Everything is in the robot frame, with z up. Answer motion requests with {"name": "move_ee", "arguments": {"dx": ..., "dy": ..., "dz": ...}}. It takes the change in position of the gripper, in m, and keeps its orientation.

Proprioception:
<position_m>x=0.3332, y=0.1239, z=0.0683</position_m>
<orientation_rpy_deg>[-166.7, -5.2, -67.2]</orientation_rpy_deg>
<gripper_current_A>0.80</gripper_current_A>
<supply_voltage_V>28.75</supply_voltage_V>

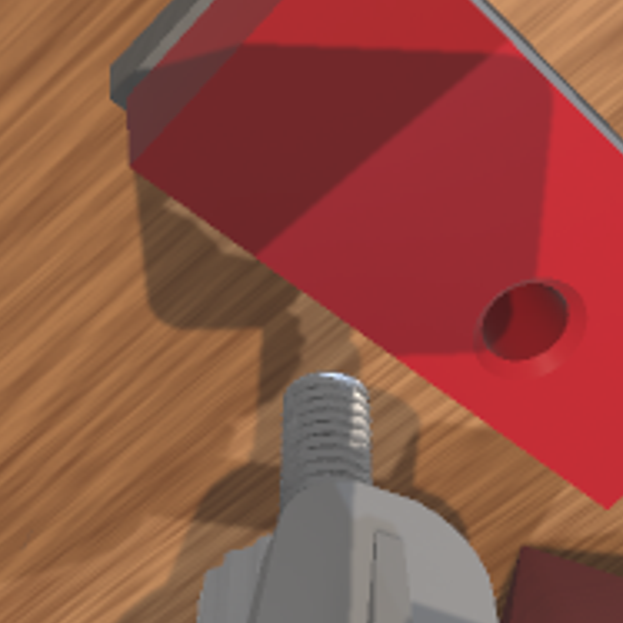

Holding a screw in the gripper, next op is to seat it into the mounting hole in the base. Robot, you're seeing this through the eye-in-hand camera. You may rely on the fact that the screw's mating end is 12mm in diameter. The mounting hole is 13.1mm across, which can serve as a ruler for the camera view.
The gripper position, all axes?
x=0.3332, y=0.1239, z=0.0683
